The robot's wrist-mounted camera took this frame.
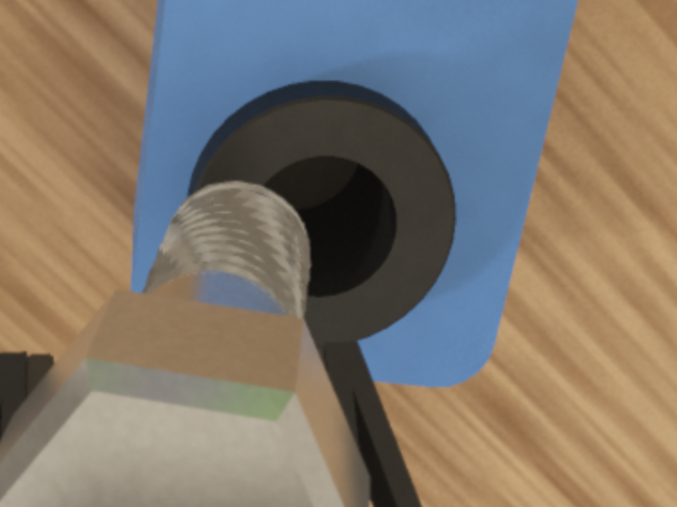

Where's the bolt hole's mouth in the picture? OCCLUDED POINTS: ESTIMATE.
(321, 228)
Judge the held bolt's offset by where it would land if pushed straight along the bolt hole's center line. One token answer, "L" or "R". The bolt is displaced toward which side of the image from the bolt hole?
L
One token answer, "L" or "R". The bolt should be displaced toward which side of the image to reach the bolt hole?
R
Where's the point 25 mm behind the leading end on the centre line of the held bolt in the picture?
(213, 344)
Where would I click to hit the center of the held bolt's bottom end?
(237, 249)
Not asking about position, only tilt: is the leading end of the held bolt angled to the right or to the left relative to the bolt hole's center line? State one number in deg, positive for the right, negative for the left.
8
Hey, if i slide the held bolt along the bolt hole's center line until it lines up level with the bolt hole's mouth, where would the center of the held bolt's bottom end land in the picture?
(232, 216)
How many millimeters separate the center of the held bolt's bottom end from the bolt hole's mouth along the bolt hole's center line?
10.5 mm
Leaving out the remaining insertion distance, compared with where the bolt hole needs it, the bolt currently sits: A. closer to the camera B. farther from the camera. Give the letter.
A
